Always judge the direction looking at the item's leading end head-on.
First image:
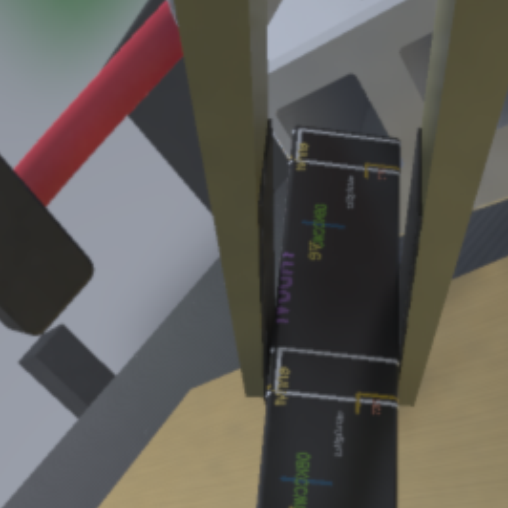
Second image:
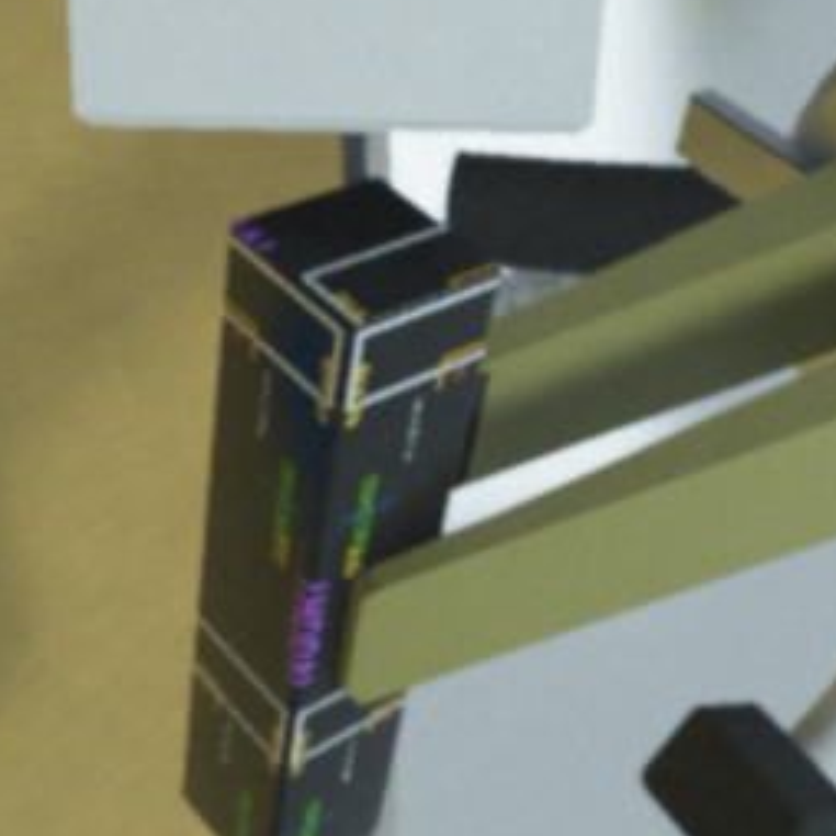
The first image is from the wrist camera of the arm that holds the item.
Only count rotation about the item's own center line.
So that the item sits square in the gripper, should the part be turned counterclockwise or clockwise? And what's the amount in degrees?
Clockwise, 3.7°
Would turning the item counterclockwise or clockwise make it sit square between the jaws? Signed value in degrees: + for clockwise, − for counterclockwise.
+3.7
